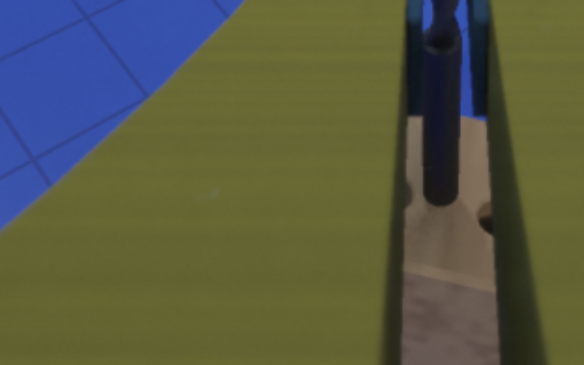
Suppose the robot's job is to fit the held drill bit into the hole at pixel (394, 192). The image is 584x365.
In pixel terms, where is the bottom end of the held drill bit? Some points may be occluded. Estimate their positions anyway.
(440, 193)
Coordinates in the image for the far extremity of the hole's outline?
(398, 176)
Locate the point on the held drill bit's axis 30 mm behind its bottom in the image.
(441, 41)
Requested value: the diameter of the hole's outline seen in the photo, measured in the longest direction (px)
39 px
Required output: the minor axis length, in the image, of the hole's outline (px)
34 px
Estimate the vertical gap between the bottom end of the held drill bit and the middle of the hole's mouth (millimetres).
1 mm
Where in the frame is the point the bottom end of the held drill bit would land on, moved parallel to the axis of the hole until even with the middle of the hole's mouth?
(438, 198)
